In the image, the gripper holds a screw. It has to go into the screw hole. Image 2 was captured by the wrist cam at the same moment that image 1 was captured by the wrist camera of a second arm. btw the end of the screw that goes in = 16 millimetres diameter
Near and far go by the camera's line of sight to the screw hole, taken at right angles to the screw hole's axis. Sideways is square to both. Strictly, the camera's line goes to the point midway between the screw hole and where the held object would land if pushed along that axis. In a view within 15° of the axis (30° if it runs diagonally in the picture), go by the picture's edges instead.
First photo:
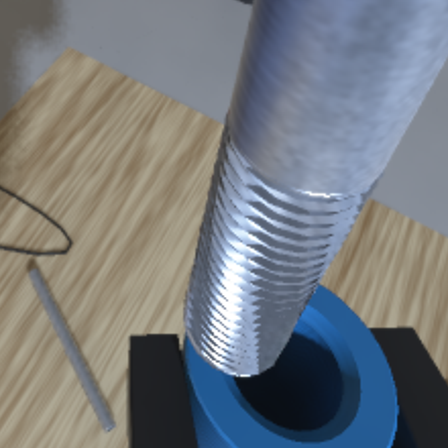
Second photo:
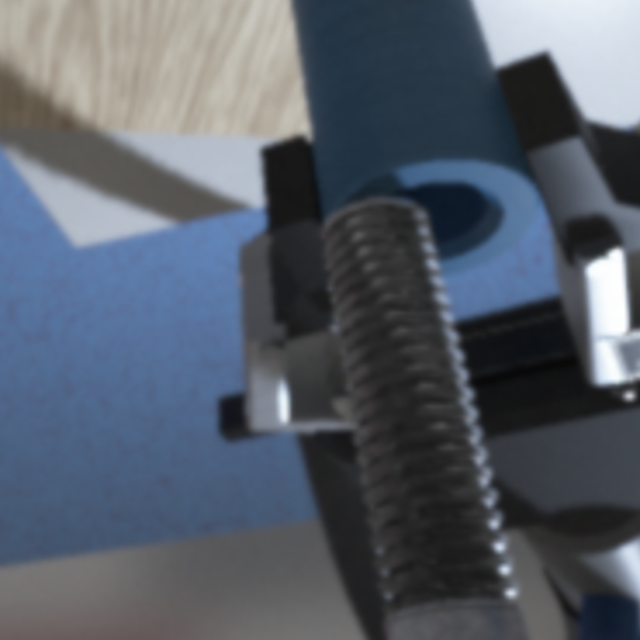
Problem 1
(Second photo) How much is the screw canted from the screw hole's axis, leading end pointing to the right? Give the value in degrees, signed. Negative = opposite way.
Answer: 0

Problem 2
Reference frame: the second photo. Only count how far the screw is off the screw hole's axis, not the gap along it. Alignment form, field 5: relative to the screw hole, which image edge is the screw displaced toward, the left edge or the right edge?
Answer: Left edge

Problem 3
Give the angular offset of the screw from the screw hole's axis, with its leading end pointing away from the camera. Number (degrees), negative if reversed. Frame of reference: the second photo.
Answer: -5

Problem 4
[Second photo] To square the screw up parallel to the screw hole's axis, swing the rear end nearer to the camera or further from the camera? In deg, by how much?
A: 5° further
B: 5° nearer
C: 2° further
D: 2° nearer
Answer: B

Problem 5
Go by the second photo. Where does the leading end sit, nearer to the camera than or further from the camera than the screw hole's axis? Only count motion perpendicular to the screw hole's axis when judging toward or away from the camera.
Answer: Nearer
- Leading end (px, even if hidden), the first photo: (231, 322)
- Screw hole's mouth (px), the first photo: (286, 360)
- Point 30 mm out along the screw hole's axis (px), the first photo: (331, 258)
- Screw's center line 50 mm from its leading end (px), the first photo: (298, 146)
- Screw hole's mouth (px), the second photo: (431, 224)
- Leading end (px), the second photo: (373, 223)
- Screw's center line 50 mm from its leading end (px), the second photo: (447, 589)
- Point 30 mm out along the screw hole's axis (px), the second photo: (477, 414)
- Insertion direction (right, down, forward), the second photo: [-0.01, -0.76, 0.65]
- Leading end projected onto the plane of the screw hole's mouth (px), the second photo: (372, 219)
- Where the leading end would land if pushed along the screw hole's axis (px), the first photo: (230, 325)

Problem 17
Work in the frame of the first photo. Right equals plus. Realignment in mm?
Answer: 9.1 mm

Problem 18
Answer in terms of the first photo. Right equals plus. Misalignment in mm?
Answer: -9.1 mm
